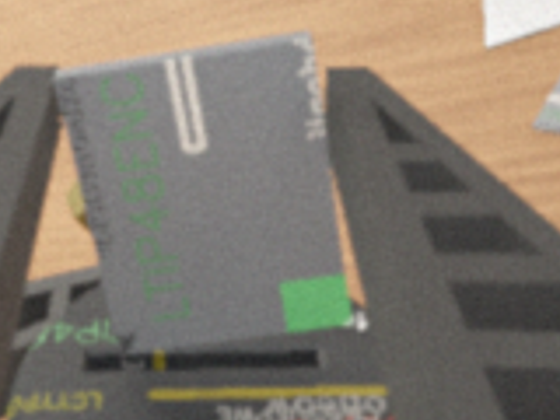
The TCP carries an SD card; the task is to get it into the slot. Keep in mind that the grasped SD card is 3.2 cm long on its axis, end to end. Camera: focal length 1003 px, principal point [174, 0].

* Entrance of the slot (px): [203, 357]
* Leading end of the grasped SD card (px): [235, 333]
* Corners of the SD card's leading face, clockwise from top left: [121, 342], [349, 311], [352, 324], [120, 356]
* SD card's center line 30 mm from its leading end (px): [185, 73]
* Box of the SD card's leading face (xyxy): [120, 311, 352, 356]
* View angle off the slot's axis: 44°
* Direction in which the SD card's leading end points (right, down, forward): [0.17, 0.92, 0.34]
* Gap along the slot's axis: 3.7 mm
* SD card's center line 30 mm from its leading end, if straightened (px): [232, 84]
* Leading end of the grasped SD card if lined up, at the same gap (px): [202, 331]
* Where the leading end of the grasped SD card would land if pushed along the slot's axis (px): [235, 360]
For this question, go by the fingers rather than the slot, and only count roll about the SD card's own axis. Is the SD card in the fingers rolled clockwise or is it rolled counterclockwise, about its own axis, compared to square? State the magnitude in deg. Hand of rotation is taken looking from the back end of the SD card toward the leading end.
0°
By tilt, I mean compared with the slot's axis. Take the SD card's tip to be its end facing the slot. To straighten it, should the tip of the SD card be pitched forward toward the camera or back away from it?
The tip should be pitched back away from the camera.
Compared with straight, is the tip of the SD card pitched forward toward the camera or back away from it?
The tip is pitched forward toward the camera.
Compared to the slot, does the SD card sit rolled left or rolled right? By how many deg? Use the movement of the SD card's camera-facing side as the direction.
0°
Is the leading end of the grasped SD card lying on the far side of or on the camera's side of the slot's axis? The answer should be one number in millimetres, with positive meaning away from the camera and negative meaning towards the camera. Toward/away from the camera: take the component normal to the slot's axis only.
-0.4
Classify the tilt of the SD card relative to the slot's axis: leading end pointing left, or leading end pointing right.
Right
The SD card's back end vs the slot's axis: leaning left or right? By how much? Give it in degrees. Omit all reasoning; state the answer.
Left, 8°
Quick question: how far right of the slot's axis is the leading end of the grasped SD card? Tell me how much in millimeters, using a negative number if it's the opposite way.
3.3
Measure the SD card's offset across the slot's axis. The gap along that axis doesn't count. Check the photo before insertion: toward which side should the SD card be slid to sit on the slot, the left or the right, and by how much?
The left, 3.3 mm
